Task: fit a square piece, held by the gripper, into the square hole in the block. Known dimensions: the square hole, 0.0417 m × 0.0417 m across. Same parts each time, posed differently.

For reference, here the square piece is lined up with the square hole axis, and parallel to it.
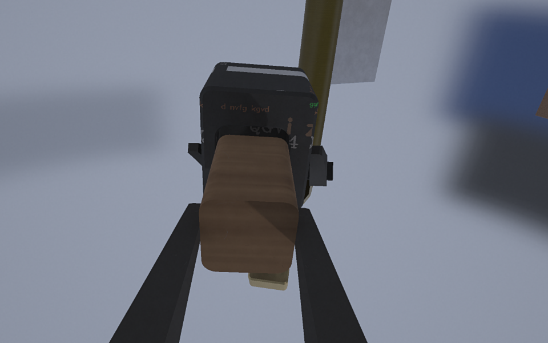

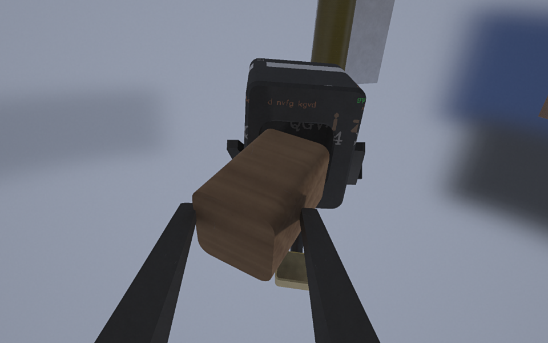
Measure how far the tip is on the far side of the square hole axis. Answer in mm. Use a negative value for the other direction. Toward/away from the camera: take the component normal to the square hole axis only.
-0.6
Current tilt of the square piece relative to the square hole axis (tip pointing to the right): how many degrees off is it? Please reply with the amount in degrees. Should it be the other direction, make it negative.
30
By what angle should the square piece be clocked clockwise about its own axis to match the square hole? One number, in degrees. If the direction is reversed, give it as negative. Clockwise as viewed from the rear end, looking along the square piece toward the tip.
0
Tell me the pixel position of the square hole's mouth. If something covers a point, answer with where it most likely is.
[295, 156]

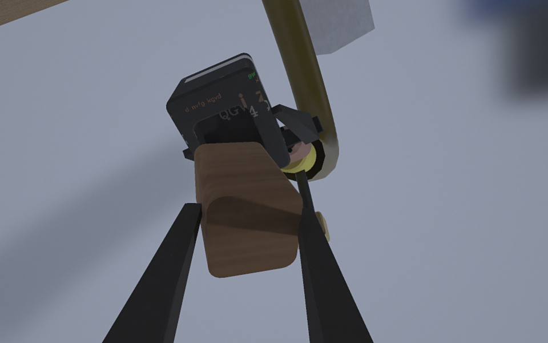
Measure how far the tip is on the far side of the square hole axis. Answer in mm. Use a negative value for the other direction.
-1.2
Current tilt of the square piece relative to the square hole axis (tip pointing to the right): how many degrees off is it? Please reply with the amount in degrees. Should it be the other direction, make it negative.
-11
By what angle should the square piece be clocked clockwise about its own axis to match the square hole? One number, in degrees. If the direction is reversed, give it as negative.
-26
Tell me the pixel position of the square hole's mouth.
[230, 140]

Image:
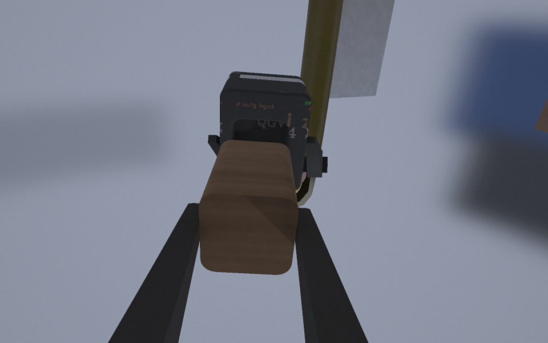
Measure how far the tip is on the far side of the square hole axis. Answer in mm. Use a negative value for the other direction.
-9.0
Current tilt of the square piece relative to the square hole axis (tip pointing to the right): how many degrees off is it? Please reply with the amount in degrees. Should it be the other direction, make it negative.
1
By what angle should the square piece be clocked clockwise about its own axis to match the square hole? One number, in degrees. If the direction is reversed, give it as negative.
0
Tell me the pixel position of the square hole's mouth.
[259, 147]

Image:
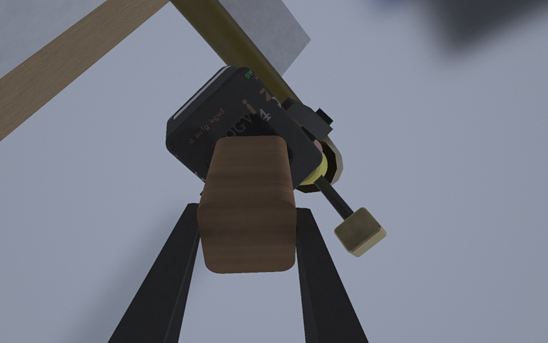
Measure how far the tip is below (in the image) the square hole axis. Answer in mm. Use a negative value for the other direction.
2.5
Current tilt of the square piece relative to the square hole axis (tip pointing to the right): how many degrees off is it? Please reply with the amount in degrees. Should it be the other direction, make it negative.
15
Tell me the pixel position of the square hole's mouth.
[250, 157]

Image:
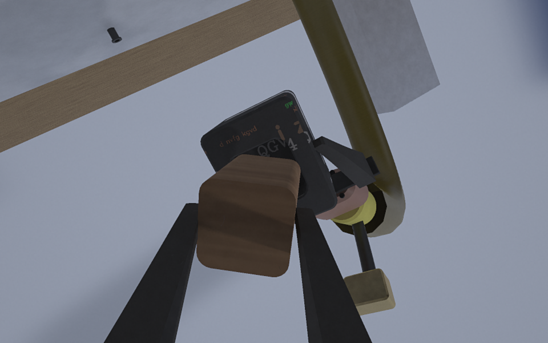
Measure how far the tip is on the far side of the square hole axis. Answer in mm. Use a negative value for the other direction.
0.3
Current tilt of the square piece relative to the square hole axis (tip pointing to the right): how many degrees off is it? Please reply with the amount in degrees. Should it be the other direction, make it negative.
4
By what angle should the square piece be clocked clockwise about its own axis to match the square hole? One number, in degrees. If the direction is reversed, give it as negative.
-31
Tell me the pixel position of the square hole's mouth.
[267, 177]

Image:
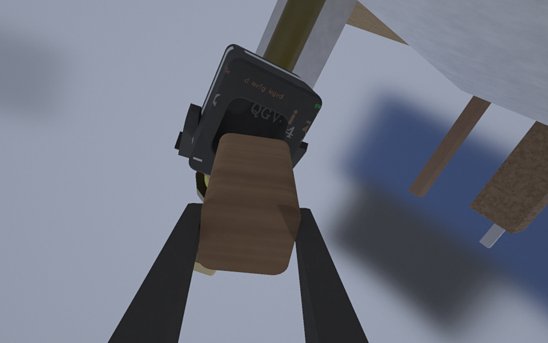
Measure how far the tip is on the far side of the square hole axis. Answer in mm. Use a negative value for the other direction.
4.6
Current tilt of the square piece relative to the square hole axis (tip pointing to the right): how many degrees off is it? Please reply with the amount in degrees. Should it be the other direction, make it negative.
8
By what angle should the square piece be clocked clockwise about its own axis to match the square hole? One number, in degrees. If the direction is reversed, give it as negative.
17
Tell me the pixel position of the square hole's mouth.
[250, 136]

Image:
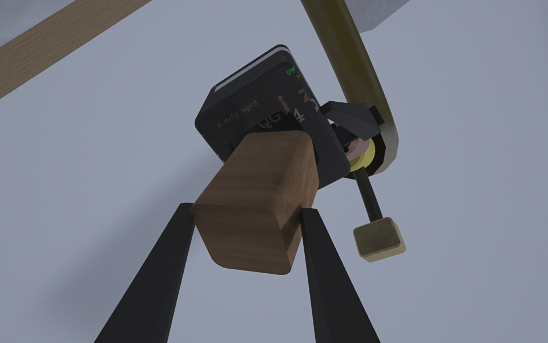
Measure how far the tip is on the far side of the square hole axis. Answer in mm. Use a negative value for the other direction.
0.4
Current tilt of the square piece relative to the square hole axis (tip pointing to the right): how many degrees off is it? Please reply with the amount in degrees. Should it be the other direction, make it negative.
20
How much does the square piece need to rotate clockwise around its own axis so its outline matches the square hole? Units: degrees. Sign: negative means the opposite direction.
-19
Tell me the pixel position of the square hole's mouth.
[274, 153]
